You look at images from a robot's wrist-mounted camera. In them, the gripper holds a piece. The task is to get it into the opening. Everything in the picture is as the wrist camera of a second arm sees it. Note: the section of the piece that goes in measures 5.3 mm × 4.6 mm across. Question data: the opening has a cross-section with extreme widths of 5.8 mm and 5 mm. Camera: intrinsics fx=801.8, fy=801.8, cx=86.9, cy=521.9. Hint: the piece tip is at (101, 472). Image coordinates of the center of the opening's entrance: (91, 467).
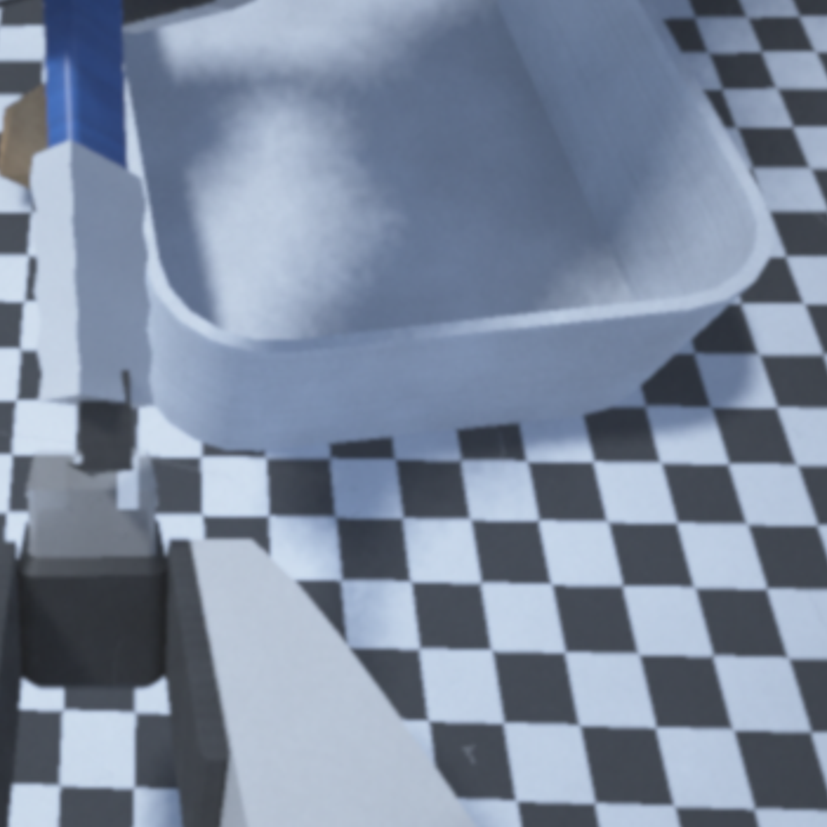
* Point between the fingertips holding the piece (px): (92, 7)
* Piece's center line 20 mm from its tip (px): (93, 262)
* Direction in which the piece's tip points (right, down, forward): [0.04, 1.00, 0.01]
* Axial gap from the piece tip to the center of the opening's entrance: 3.4 mm
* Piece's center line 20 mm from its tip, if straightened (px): (100, 250)
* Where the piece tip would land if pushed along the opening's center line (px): (101, 505)
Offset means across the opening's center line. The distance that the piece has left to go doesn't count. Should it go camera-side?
No.
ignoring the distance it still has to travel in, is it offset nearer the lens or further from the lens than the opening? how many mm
nearer the lens, 11.9 mm
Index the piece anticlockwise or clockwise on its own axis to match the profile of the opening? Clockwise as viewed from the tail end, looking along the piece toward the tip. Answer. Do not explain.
Anticlockwise
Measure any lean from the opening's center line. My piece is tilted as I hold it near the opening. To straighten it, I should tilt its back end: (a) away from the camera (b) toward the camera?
b
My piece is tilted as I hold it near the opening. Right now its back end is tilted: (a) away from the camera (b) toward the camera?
a
